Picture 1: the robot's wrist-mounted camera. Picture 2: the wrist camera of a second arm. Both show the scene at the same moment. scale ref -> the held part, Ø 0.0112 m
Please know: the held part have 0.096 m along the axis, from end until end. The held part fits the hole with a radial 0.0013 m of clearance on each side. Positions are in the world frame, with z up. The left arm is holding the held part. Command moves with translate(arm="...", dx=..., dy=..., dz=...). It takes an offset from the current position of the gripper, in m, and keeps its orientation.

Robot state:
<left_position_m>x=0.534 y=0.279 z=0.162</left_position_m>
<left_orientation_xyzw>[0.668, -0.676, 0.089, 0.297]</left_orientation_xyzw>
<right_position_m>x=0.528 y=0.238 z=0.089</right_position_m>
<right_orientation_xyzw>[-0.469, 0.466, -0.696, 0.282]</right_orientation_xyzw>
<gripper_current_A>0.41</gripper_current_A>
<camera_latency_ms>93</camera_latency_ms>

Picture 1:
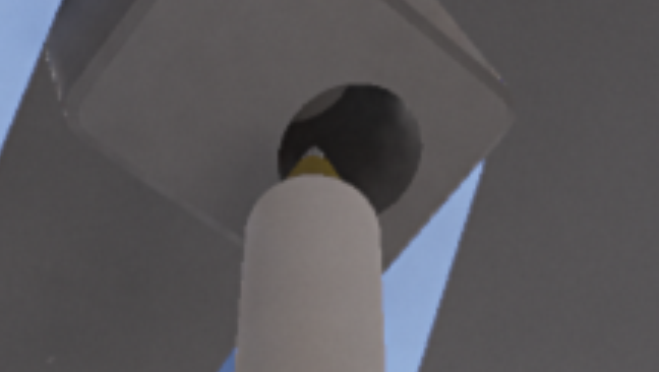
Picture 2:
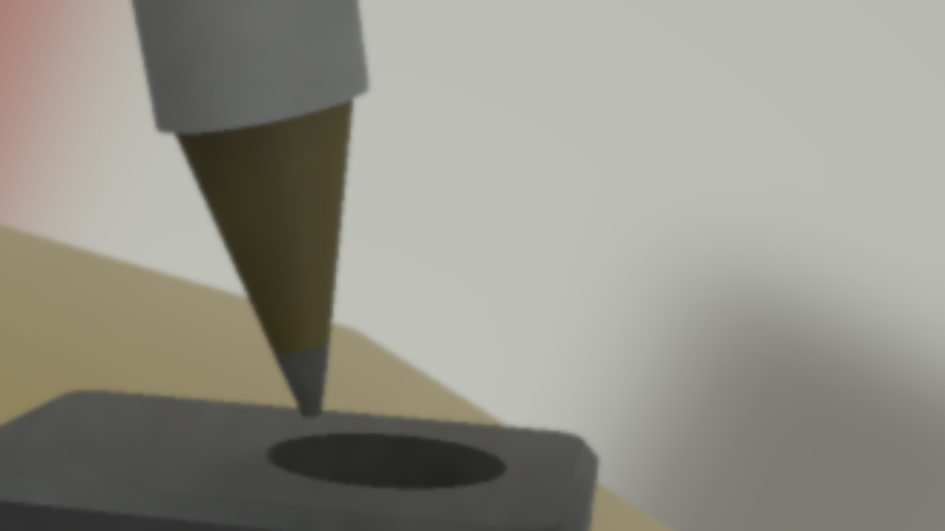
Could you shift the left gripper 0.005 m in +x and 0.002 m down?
translate(arm="left", dx=0.005, dy=0.000, dz=-0.002)
